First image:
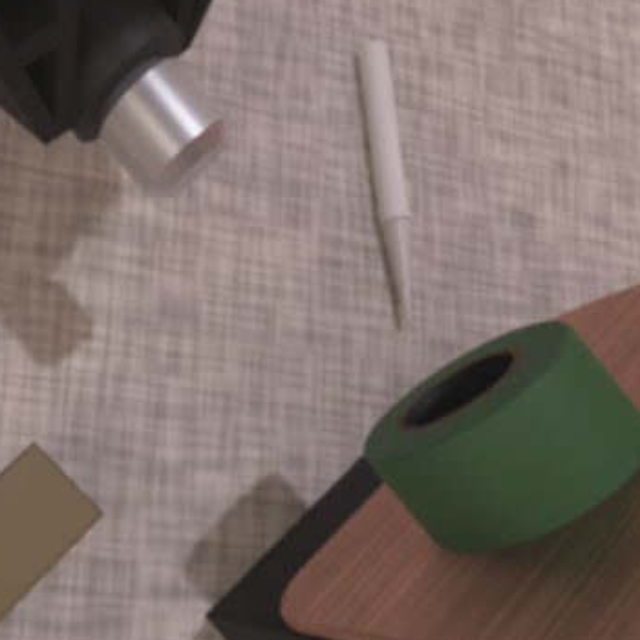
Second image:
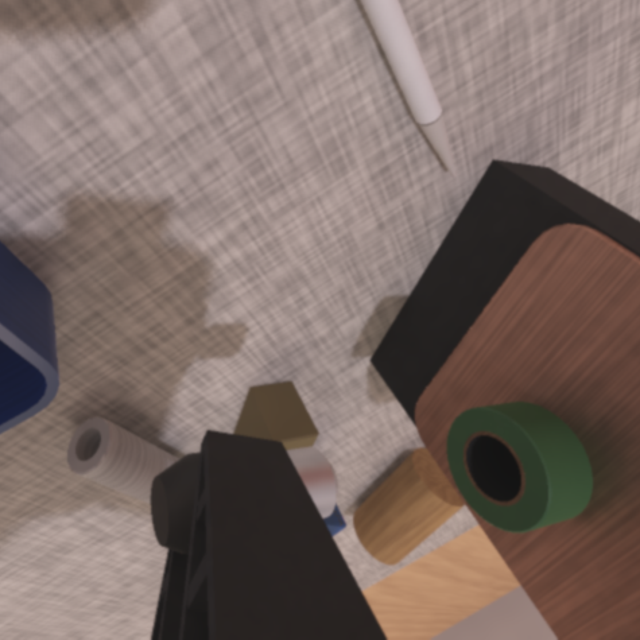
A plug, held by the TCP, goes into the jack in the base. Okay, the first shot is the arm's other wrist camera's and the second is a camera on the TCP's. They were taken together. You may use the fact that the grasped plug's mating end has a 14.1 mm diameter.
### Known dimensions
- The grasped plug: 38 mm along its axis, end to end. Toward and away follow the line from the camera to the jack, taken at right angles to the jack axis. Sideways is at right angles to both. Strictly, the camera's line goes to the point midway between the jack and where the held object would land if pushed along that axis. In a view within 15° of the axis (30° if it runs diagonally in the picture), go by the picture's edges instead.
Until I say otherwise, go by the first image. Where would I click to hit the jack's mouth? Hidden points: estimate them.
[456, 390]
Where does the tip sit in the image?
[197, 171]
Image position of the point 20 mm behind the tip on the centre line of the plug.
[100, 54]
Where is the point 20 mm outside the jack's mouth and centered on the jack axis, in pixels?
[357, 269]
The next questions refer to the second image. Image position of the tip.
[324, 479]
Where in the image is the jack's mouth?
[492, 467]
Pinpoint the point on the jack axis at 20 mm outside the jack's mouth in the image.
[431, 480]
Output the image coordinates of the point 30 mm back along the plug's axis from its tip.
[198, 503]
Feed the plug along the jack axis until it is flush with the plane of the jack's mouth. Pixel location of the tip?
[464, 452]
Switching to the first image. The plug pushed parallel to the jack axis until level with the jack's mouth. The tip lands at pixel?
[401, 420]
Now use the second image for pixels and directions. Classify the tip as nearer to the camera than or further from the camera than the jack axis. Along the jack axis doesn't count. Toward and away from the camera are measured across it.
further
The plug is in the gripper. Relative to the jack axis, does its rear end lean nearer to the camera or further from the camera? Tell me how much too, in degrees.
0°
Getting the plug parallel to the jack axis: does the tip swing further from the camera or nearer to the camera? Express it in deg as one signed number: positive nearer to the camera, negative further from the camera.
0
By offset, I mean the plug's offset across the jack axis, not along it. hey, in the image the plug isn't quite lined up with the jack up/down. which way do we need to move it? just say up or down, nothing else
down
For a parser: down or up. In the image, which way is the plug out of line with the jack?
up
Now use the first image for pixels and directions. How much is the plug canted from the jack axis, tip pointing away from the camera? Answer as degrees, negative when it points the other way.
0
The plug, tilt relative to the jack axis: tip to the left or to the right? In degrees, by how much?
0°
